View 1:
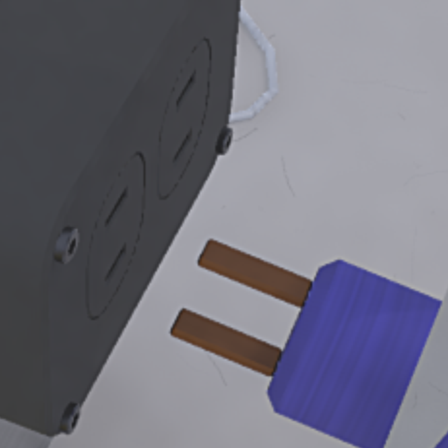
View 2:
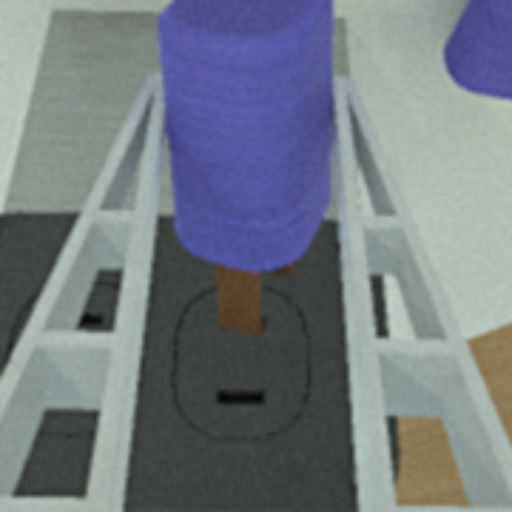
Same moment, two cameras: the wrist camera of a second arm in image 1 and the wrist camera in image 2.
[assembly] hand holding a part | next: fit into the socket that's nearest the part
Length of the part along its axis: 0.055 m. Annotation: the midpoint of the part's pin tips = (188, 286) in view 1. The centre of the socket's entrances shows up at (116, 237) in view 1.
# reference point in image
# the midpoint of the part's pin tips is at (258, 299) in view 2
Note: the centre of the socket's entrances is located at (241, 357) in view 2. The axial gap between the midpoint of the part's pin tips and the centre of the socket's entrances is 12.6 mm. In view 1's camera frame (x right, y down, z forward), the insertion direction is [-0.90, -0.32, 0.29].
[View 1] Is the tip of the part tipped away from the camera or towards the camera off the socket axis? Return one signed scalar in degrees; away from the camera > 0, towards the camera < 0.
-10
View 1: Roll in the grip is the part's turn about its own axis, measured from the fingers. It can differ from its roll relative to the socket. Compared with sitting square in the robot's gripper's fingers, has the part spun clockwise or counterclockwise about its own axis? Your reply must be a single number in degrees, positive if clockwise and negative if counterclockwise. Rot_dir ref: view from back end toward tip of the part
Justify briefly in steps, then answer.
Across its tip, its midline runs from (173, 324) to (203, 246)
Square in the fingers, that would run from (178, 313) to (198, 258)
So it's rolled about 23° clockwise
Answer: 23
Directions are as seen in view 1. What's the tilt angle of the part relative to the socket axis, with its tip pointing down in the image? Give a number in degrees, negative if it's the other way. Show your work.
Tip at (188, 286)
30 mm back along its center line: (380, 366)
If it were straight, that would be at (384, 353)
The difference has a component of 13.8 px down in the image
At about 6.99 px/mm, that's 13.8 / 6.99 = 2.0 mm
Its back end leans asin(2.0 / 30) = 4° that way, so its tip points up in the image
Answer: -4
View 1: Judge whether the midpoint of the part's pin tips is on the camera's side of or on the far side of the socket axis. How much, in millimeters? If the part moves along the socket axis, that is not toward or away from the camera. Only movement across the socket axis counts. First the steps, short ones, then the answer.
View 1: tip at (188, 286), socket at (116, 237)
View 2: tip at (258, 299), socket at (241, 357)
Let g be the gap along the axis, d the offset away from view 1's camera, and s the offset downward in view 1
s ≈ 3.4 mm
In view 1 it looks 12.3 mm out along the axis: 0.97 g + 0.26 d = 12.3
In view 2 it looks 2.3 mm across the axis (right is positive): -0.61 d + 0.79 s = 2.3
Solving: g = 12.5 mm, d = 0.6 mm
Answer: 0.6 mm to the far side
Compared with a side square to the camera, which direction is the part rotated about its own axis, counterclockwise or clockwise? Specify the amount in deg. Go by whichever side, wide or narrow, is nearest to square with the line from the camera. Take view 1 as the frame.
31° counterclockwise
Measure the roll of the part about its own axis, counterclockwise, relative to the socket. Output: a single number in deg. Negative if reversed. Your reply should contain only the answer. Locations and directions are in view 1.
-22
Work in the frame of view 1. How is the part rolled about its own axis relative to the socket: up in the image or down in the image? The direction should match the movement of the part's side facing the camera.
Up
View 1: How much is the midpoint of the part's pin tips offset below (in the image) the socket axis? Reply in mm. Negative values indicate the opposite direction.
3.4
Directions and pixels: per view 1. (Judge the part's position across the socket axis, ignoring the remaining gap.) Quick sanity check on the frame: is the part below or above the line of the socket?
Below
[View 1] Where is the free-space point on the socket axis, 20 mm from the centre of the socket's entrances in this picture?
(242, 280)
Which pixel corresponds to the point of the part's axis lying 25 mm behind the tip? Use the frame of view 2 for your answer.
(253, 174)
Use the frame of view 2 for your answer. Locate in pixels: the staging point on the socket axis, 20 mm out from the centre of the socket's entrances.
(243, 286)
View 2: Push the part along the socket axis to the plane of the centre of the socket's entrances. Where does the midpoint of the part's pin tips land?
(256, 342)
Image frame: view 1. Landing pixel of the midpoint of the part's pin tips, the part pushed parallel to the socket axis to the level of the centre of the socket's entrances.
(109, 259)
